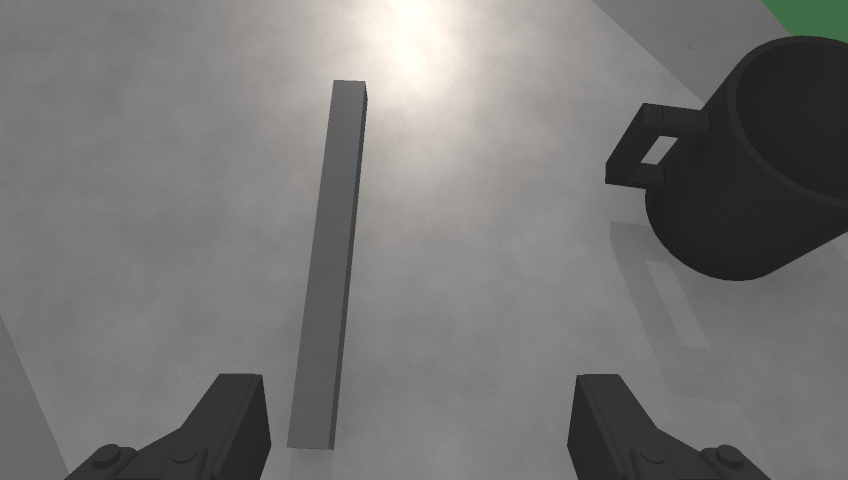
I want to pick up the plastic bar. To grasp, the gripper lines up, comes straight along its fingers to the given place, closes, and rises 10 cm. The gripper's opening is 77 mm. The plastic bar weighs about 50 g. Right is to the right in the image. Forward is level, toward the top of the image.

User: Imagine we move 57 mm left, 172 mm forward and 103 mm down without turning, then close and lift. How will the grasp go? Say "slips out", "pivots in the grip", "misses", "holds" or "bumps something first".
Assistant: holds

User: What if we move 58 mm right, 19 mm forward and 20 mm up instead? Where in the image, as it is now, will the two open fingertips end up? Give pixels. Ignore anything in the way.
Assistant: [503, 318] and [833, 319]
